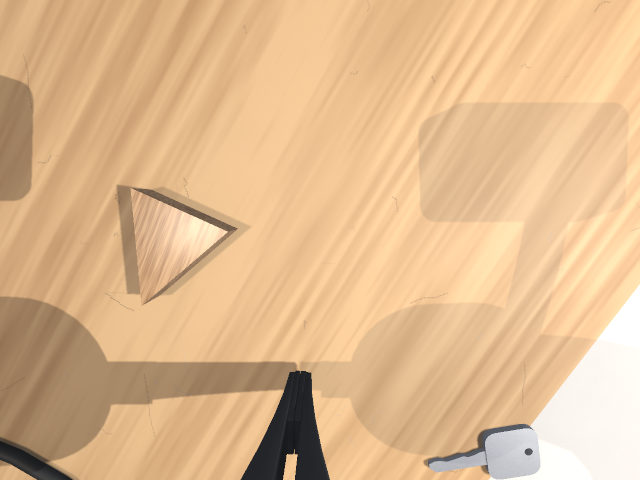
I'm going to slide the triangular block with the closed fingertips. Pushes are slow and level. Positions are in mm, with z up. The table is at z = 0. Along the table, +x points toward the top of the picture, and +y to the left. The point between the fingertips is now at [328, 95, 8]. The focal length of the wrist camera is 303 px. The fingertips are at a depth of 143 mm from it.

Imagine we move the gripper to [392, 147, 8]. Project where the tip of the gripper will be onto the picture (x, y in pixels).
[184, 251]

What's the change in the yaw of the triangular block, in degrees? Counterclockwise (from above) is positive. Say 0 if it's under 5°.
0

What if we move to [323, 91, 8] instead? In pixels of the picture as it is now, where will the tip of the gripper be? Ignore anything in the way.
[308, 394]
